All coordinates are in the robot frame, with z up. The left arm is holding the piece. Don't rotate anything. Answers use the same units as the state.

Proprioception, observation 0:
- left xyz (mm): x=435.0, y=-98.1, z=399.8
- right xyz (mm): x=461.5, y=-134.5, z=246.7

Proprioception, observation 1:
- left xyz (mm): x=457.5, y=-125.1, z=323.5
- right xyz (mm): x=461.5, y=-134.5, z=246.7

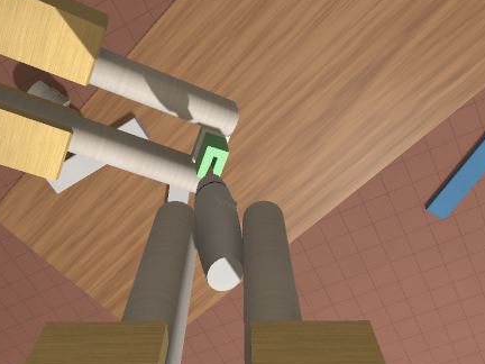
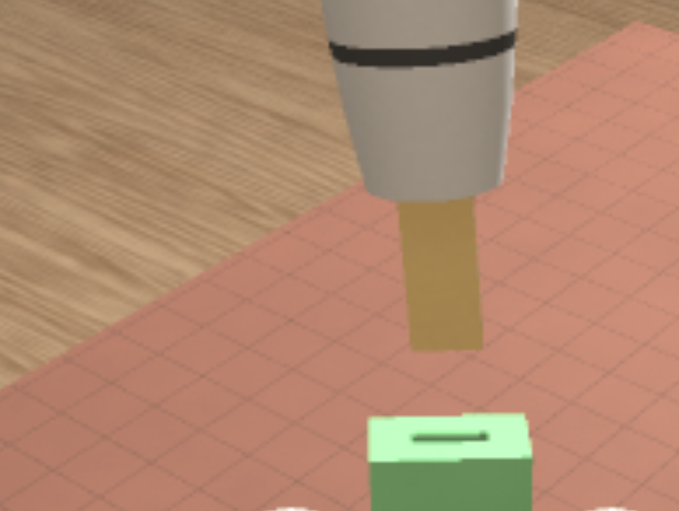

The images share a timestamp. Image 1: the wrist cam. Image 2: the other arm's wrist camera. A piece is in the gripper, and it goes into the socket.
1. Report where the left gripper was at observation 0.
x=435.0, y=-98.1, z=399.8
